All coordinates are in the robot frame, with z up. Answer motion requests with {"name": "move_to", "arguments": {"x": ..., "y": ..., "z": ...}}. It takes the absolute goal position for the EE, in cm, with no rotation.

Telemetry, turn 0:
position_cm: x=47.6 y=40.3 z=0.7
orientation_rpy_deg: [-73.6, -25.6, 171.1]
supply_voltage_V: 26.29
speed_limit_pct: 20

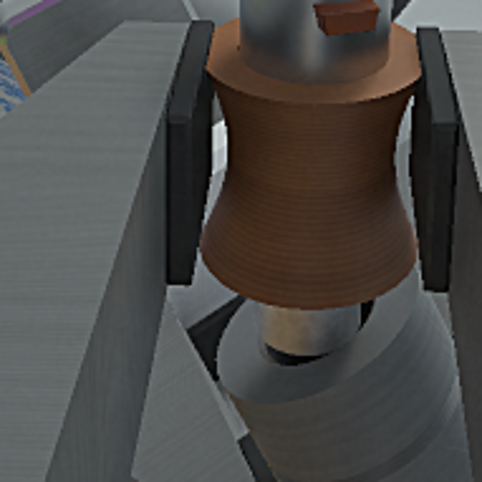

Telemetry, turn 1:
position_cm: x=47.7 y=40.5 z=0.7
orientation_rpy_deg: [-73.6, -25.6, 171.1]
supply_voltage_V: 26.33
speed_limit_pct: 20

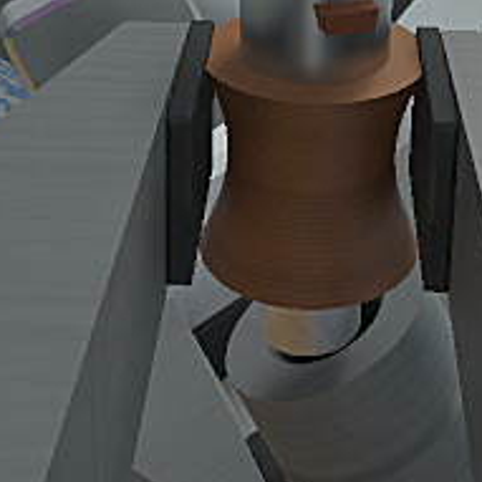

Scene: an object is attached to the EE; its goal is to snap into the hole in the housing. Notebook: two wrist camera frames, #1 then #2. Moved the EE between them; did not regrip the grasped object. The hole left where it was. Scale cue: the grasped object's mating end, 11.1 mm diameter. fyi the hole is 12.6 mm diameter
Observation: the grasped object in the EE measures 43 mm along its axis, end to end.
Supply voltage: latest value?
26.33 V

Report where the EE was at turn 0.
x=47.6 y=40.3 z=0.7
